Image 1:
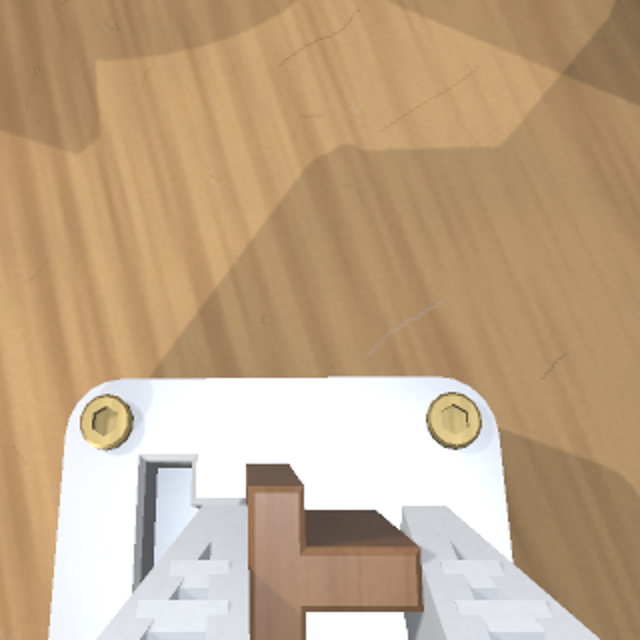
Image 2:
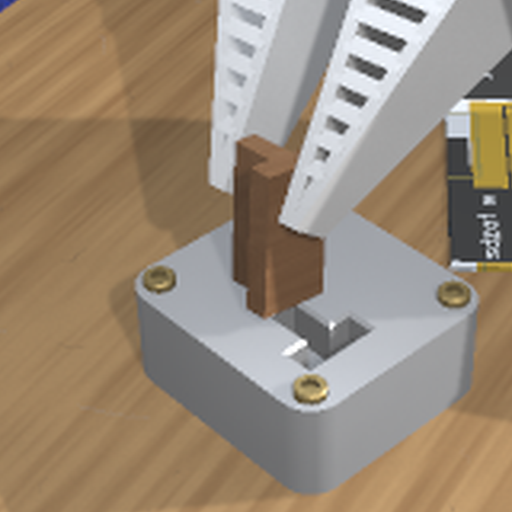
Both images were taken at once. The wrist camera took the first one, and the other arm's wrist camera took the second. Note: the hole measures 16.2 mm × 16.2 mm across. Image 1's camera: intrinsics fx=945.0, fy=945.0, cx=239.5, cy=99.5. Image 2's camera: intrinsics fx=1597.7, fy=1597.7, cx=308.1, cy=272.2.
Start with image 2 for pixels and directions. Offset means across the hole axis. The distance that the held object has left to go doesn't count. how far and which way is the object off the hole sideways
8 mm left
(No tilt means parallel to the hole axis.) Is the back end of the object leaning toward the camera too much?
No
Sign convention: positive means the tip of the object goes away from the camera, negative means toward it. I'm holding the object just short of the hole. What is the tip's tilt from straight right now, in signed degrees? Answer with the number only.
-10
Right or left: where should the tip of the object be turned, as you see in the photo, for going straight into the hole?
right
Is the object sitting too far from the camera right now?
Yes
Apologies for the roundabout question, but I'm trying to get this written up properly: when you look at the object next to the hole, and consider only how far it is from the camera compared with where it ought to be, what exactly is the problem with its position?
It's too far from the camera
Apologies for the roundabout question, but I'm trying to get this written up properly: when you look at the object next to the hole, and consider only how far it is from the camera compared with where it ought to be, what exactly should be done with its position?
Move it closer to the camera
